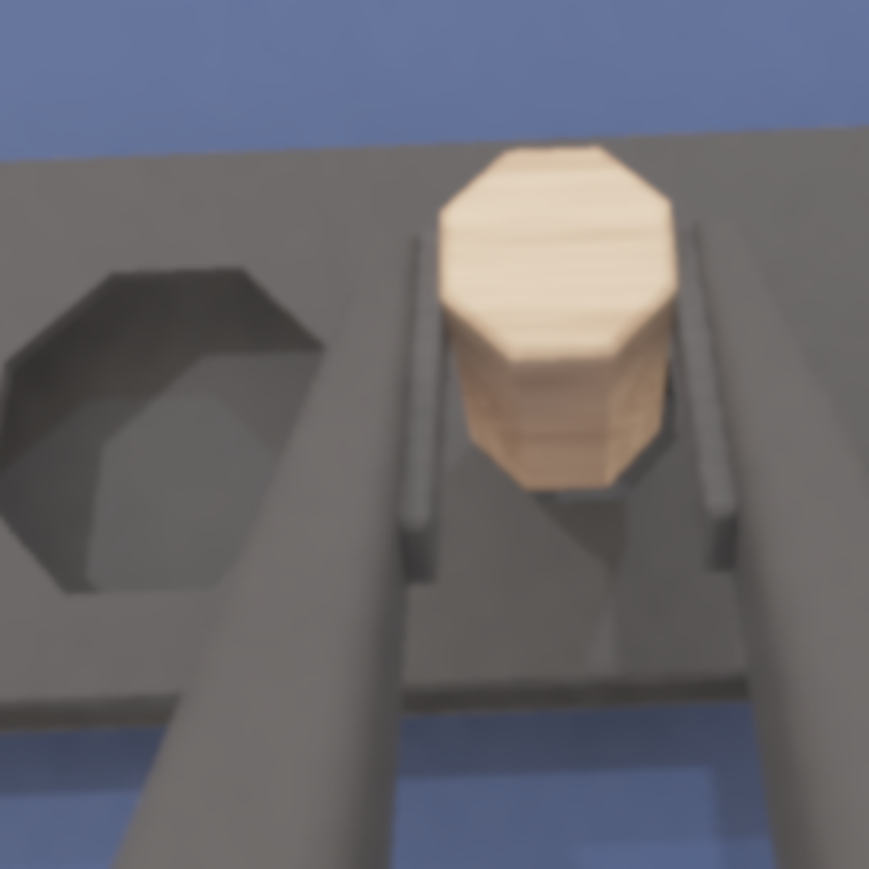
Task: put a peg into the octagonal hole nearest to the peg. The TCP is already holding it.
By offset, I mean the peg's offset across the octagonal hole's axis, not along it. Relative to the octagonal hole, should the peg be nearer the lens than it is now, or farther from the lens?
Farther

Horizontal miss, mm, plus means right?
-1 mm

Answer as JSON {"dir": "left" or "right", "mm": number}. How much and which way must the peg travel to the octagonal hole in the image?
{"dir": "right", "mm": 1}

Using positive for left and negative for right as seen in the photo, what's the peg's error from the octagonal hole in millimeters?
+1 mm
